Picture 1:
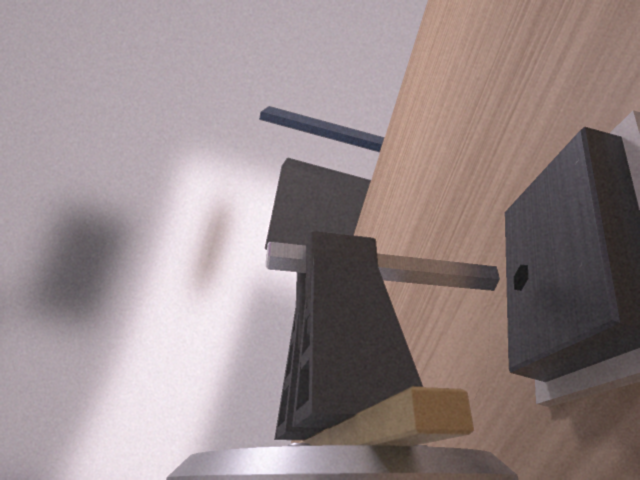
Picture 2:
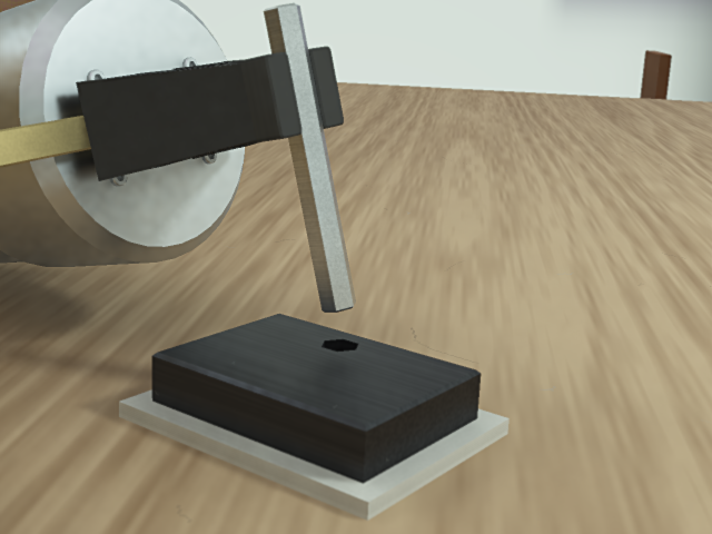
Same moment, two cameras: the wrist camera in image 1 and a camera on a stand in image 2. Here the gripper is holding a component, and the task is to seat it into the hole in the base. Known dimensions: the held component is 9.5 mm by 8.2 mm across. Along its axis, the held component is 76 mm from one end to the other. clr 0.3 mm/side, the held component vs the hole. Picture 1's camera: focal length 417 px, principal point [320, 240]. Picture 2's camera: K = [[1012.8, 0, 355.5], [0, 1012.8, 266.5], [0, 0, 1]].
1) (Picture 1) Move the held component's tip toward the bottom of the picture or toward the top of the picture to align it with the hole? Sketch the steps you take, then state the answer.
Tip at [492, 278], hole at [520, 277]
Gap along the axis ≈ 8.9 mm
Pushed straight in, it lands at [518, 285]
Its miss has a component of 8.0 px toward the bottom of the picture
Scale that way ≈ 2.99 px/mm
Offset = 8.0 / 2.99 = 2.7 mm
Final answer: Up
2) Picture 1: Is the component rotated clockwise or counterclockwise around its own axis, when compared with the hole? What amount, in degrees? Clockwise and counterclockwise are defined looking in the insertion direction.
0 deg
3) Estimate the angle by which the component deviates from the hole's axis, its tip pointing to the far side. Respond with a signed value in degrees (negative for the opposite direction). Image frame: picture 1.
11
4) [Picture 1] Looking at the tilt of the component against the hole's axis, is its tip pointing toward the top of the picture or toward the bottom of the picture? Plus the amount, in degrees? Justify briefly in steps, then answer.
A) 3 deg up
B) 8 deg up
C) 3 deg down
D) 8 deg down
Tip at [492, 278]
50 mm back along its center line: [349, 263]
If it were straight, that would be at [348, 239]
The difference has a component of 22.2 px toward the bottom of the picture
At about 3.09 px/mm, that's 22.2 / 3.09 = 7.2 mm
Its tail end leans asin(7.2 / 50) = 8° that way, so its tip points toward the top of the picture
Final answer: B
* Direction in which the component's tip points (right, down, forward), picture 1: [0.98, 0.11, 0.19]
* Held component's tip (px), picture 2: [339, 308]
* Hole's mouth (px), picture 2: [340, 345]
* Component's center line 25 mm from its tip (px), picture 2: [321, 212]
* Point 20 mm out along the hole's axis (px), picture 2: [343, 269]
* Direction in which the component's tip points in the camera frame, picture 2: [0.18, 0.97, 0.18]
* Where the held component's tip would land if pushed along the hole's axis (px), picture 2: [338, 341]
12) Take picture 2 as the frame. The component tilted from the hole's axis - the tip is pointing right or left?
Right
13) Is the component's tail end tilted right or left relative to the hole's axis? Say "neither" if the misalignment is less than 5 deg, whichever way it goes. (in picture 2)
Left
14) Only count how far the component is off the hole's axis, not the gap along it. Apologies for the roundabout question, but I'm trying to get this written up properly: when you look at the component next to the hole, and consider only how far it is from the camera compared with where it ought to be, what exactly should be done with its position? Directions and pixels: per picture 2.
Move it closer to the camera
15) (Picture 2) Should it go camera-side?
Yes.
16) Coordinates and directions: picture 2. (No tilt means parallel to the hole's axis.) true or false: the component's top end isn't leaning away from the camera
false
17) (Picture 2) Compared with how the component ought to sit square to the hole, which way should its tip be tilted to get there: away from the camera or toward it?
Away from the camera
